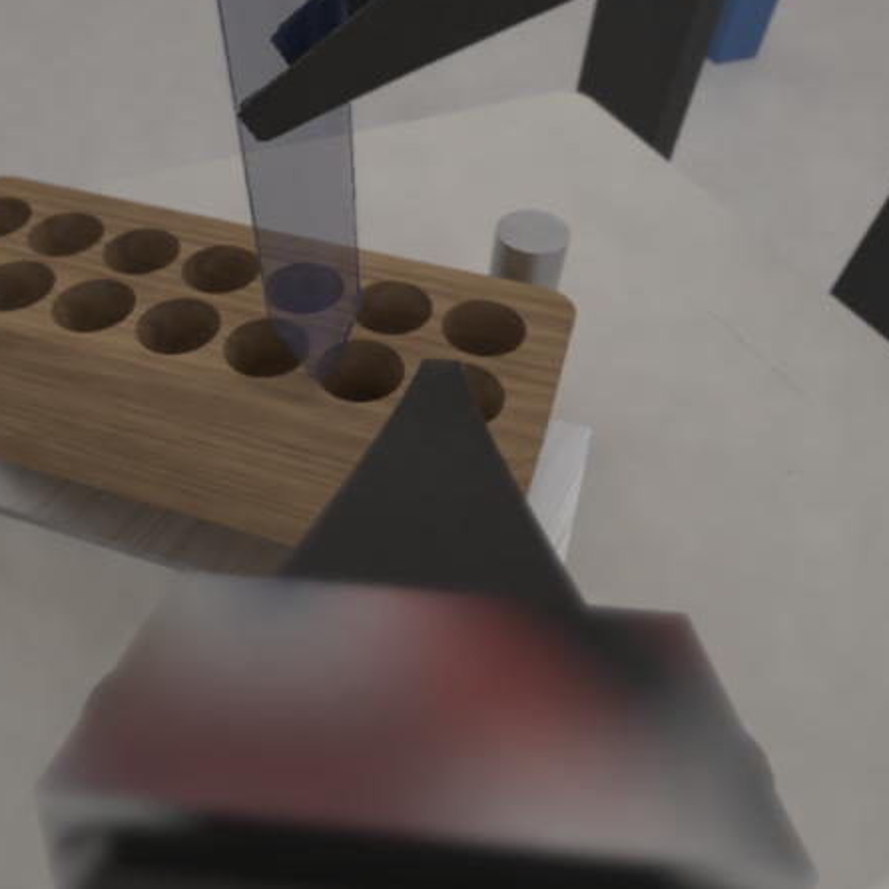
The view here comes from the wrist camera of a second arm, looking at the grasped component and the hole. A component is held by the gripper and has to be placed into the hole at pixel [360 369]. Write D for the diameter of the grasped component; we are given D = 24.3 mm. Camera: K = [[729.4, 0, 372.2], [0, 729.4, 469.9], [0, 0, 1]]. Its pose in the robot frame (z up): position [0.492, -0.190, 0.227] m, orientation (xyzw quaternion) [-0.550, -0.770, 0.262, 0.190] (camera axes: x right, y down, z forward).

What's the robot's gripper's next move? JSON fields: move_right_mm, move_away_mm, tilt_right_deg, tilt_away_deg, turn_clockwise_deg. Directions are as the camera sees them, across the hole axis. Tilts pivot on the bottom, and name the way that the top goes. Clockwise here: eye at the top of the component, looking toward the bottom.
{"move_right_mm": 11.1, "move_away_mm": 1.3, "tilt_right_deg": 2, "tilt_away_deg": -6, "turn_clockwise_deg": 0}
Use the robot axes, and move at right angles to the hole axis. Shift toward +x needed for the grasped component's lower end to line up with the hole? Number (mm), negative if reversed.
-5
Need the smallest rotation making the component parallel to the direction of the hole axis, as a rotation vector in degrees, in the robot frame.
[-4, 5, 0]
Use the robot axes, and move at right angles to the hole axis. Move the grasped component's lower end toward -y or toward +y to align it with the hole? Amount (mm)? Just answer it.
+y, 10 mm
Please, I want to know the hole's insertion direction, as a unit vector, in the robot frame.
[0.00, 0.00, -1.00]
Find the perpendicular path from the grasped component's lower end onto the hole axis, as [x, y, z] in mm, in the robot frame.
[-5.3, 9.8, 0.0]
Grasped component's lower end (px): (320, 373)
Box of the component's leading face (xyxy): [310, 366, 331, 380]
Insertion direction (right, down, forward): [0.00, 0.61, 0.79]
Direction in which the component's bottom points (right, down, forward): [0.03, 0.69, 0.73]
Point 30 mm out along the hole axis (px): (359, 282)
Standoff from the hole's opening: 0 mm
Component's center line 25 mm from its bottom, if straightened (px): (315, 301)
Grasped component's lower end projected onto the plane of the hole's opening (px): (320, 374)
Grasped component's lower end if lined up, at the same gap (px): (360, 368)
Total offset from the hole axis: 11 mm
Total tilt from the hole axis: 6 deg
